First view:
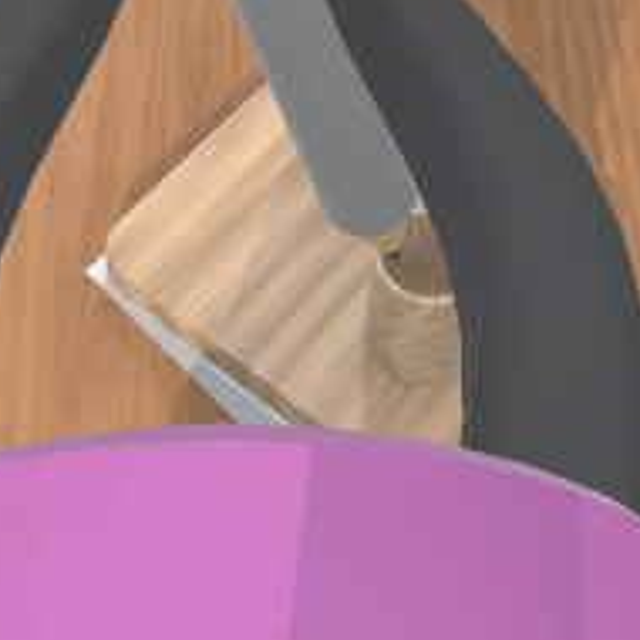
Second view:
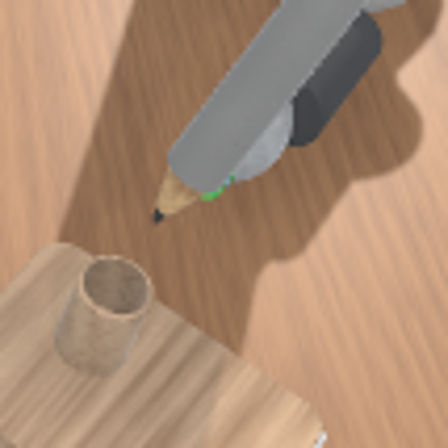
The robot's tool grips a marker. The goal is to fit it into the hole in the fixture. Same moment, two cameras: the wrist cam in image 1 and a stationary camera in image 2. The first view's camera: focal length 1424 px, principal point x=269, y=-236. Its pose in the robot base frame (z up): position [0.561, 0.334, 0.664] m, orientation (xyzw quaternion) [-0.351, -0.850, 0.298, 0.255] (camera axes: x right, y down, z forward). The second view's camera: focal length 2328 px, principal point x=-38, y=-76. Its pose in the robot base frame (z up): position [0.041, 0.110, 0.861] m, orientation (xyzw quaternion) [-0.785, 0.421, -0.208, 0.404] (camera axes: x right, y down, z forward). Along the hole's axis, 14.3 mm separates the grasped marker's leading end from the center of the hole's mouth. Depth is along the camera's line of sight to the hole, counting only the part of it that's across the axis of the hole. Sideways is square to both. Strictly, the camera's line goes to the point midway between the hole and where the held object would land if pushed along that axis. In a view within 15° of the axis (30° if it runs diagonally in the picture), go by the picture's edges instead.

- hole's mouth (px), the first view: x=428, y=253
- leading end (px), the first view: x=394, y=256
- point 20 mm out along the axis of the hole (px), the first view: x=438, y=182
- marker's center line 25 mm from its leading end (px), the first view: x=363, y=175
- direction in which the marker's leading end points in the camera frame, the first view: [0.25, 0.73, 0.64]
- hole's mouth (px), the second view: x=115, y=286
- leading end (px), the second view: x=154, y=221
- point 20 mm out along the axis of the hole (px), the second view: x=135, y=239
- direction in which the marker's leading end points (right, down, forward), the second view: [-0.45, 0.71, 0.54]
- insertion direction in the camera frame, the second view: [-0.20, 0.70, 0.69]
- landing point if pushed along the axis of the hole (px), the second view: x=140, y=254
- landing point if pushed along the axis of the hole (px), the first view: x=388, y=306
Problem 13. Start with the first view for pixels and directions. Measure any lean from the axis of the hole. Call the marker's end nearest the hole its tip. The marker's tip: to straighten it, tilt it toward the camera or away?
Toward, by 9°.
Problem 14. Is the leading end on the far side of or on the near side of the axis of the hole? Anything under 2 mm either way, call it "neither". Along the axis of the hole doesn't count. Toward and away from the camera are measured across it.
near side
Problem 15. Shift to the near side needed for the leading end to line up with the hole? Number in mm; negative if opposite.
-12.0
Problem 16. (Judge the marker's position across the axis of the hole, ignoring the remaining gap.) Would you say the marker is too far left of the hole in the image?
Yes
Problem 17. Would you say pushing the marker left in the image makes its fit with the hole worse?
Yes
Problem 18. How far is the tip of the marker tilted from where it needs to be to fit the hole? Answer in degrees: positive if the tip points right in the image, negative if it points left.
+14°
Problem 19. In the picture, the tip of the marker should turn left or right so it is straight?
left
